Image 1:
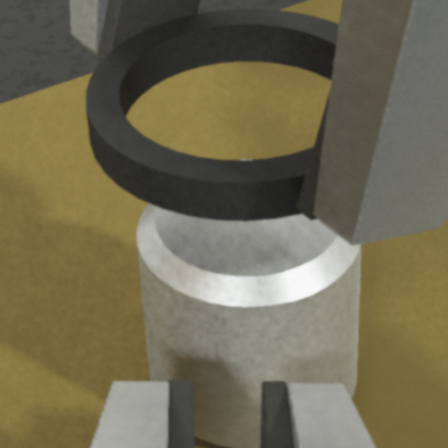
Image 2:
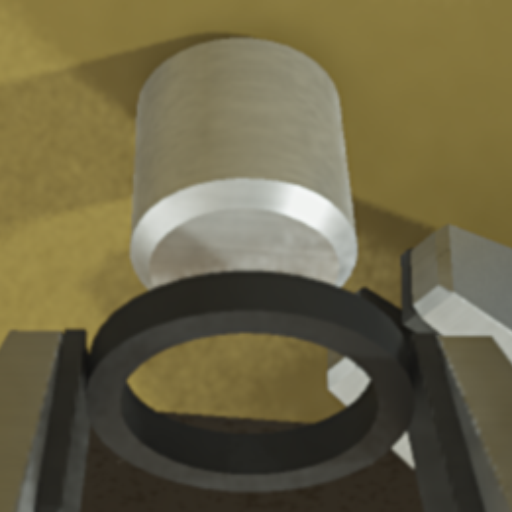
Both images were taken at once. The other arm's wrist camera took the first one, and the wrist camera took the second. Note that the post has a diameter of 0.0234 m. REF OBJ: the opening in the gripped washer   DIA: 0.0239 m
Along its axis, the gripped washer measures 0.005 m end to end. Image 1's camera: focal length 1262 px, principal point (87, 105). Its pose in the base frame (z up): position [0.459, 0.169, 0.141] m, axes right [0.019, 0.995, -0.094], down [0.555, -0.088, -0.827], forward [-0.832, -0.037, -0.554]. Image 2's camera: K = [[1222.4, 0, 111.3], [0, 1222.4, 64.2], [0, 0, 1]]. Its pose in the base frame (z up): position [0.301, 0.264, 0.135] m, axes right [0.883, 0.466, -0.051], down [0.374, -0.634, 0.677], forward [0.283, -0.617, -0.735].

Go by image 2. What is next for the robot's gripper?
It's lined up and straight, so push it straight on.
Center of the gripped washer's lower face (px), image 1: (242, 125)
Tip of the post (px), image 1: (247, 214)
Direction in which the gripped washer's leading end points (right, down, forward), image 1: [0.09, 0.83, 0.55]
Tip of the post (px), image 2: (243, 270)
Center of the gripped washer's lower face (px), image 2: (246, 366)
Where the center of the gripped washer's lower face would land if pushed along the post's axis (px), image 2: (243, 271)
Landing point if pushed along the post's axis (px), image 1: (245, 215)
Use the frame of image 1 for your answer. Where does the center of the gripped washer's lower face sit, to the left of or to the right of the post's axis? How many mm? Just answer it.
0.2 mm left
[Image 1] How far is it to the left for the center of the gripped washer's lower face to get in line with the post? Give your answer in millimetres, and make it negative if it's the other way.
-0.2
